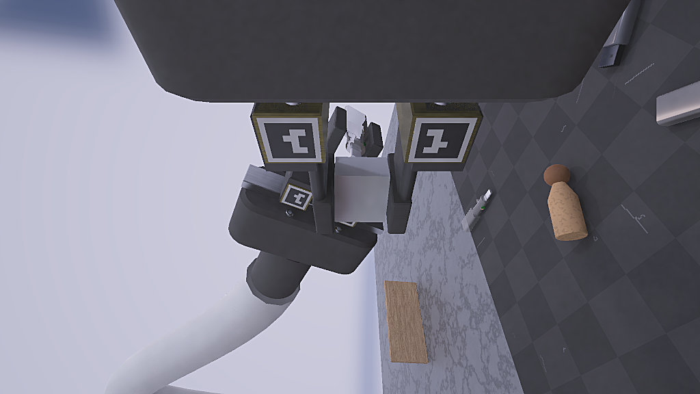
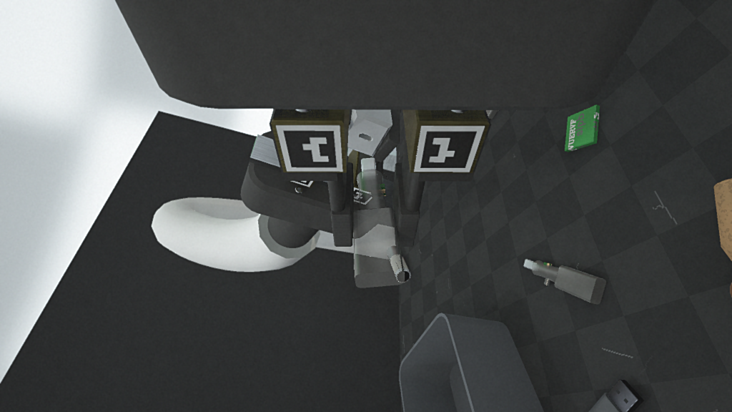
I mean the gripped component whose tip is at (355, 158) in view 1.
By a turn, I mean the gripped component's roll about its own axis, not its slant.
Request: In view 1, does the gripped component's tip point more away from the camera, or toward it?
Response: Toward

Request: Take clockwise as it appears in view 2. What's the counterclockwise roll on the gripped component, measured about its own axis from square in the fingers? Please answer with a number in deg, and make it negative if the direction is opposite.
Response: +4
